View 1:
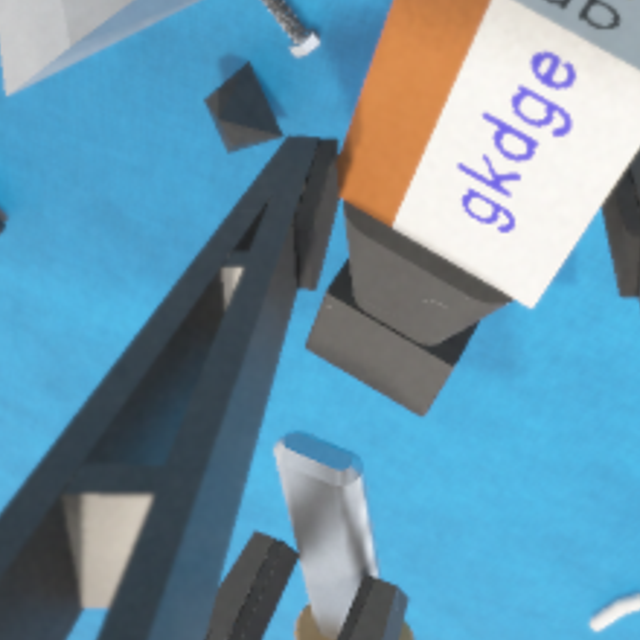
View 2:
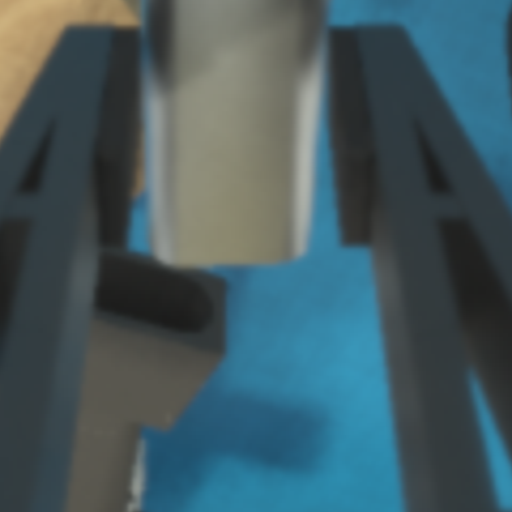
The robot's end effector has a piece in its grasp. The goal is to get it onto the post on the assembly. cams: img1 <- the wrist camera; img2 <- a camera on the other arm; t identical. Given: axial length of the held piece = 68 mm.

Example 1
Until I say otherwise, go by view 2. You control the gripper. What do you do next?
Tilt the piece's tail end 23° to the right, pivoting on its leading end. Turn it 4° clockwise, as seen from its tail end. Shift the piece 8.2 mm to the right and 7.0 mm toward the viewer. Then guide it straight on.
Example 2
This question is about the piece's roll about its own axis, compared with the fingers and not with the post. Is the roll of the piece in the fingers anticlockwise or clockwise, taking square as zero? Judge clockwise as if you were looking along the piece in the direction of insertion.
clockwise
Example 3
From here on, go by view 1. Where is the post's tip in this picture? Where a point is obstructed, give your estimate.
[317, 451]
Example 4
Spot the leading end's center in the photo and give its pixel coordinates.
[379, 355]
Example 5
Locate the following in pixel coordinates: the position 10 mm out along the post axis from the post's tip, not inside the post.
[307, 405]
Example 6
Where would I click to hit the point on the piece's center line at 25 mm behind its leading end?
[431, 252]
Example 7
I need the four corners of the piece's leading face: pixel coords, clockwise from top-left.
[339, 294], [454, 362], [423, 420], [302, 348]
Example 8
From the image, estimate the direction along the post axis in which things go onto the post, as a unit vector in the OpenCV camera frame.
[0.04, 0.80, 0.60]
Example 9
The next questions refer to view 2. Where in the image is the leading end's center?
[141, 291]
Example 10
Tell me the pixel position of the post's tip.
[229, 247]
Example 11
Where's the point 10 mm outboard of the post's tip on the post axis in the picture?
[227, 312]
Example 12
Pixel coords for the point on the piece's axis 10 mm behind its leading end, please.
[105, 346]
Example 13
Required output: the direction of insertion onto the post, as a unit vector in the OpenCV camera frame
[0.02, -0.69, -0.72]
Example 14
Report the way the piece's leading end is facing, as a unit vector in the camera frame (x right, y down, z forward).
[0.41, -0.66, -0.63]
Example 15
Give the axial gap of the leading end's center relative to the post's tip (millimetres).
16.6 mm
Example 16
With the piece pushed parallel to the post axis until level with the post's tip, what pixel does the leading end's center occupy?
[137, 186]
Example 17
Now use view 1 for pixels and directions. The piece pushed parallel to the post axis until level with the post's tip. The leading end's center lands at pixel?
[390, 433]
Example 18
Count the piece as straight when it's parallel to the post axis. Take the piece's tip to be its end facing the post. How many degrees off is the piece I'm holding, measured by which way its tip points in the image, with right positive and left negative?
-17°
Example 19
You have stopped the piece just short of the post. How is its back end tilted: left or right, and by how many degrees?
Right, 17°
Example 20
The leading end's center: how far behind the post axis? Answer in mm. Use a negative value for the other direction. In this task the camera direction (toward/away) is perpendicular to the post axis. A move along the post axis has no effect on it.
0.4
